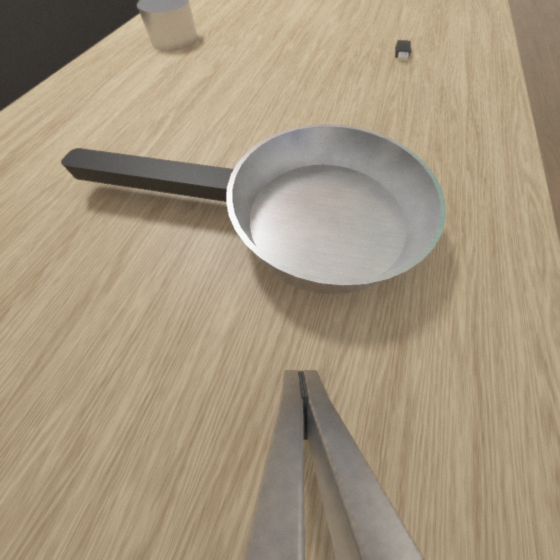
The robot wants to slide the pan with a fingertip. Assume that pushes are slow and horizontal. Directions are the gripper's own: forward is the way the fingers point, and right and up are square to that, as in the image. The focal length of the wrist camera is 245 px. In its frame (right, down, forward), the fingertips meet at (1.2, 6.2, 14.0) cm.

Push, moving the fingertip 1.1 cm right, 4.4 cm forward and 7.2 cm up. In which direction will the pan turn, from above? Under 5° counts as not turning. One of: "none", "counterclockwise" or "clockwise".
none

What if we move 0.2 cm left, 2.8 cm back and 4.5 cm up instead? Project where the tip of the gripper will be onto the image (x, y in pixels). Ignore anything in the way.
(300, 323)

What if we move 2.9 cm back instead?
(305, 422)
